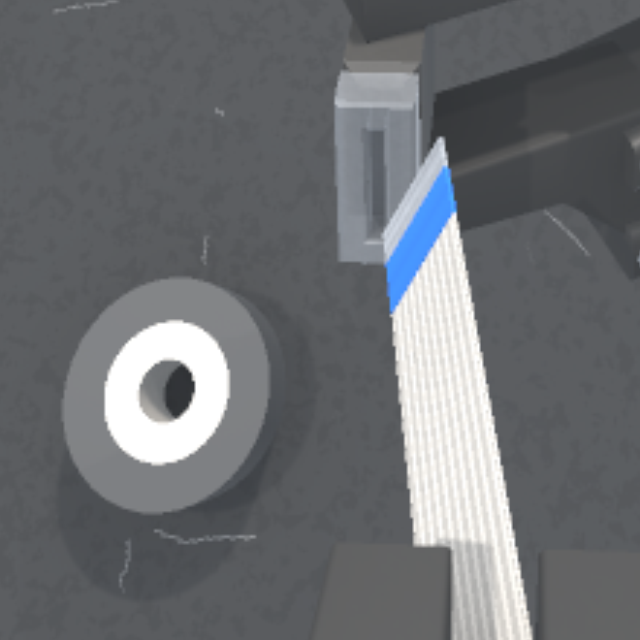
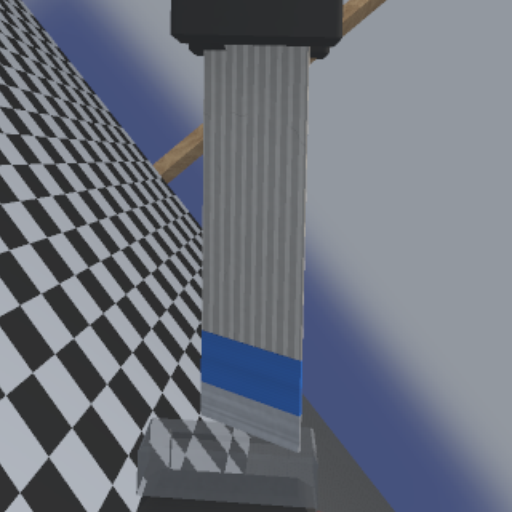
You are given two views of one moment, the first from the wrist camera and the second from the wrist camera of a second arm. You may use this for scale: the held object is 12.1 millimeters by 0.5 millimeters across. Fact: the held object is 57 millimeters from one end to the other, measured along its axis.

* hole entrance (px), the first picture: [375, 187]
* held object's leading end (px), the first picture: [412, 186]
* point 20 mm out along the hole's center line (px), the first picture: [348, 354]
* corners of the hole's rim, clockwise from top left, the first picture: [365, 130], [383, 131], [385, 242], [368, 241]
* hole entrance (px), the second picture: [229, 436]
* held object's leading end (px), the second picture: [248, 432]
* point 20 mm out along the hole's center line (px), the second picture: [234, 258]
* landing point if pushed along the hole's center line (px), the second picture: [248, 454]
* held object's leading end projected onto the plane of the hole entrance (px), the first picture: [414, 169]

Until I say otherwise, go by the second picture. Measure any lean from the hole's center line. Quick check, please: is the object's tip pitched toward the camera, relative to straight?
No

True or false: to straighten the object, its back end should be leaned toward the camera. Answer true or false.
false

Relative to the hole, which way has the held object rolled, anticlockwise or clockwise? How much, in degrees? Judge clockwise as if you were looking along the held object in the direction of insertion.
clockwise, 27°

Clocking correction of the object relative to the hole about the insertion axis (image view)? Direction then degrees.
CCW 27 deg

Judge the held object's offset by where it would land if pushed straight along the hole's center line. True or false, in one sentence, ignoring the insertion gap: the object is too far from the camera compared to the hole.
False, it is not too far from the camera.

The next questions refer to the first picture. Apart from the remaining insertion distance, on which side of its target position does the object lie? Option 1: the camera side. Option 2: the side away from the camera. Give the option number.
1

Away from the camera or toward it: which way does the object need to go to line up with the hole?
away
